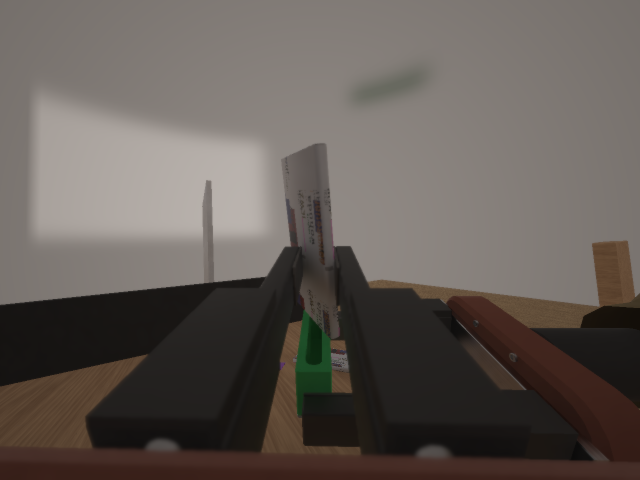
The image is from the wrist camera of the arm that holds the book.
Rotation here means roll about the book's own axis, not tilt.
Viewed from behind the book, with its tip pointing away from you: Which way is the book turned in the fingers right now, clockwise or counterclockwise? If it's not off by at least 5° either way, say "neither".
Counterclockwise

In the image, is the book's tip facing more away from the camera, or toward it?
Away

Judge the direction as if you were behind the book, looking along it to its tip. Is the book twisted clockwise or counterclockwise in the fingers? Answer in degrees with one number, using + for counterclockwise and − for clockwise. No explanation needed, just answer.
+28
